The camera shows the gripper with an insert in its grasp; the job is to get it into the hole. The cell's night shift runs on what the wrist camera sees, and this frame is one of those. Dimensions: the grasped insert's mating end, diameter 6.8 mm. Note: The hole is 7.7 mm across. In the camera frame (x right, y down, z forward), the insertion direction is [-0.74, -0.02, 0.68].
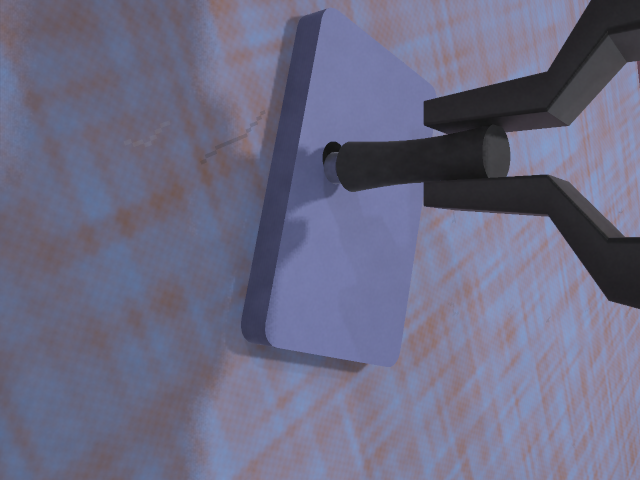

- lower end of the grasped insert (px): (333, 168)
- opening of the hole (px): (334, 159)
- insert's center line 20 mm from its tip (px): (413, 161)
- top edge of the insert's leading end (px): (332, 152)
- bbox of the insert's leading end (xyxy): [323, 152, 344, 184]
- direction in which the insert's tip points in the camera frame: [-0.74, -0.02, 0.68]
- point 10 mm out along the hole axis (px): (371, 155)
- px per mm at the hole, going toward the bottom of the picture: 4.7
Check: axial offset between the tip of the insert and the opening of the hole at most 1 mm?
yes
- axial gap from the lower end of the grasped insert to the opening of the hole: 0.2 mm
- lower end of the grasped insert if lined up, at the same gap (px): (335, 159)
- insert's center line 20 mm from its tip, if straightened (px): (413, 161)
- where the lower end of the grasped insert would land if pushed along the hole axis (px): (333, 168)
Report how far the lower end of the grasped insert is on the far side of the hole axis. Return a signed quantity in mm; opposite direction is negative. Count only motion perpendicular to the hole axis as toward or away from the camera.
-0.6
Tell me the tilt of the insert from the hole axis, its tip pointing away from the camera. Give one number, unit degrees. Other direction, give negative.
0
